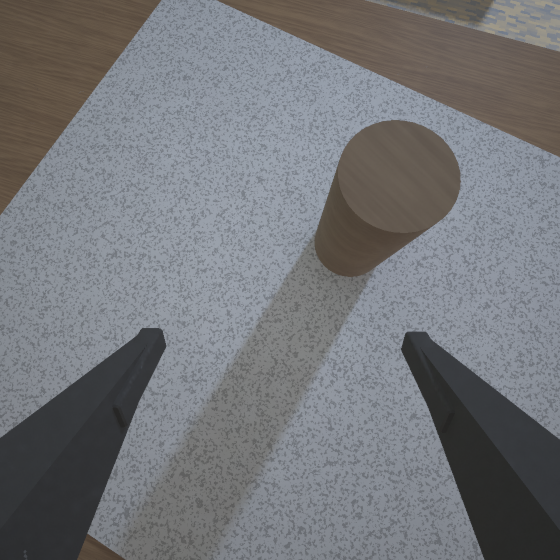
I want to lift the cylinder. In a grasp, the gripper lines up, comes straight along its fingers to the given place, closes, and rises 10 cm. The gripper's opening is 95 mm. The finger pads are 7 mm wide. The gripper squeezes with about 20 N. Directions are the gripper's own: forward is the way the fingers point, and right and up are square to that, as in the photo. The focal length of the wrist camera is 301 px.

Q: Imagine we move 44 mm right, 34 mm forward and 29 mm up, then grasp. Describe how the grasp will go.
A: It slips out as the fingers close.
